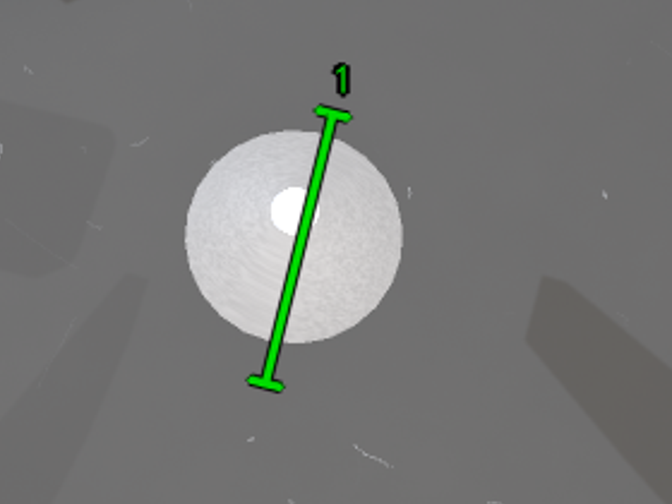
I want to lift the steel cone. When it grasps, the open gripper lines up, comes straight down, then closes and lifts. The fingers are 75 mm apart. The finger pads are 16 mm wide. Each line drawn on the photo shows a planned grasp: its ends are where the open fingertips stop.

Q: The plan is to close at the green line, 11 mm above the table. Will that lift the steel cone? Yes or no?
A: No
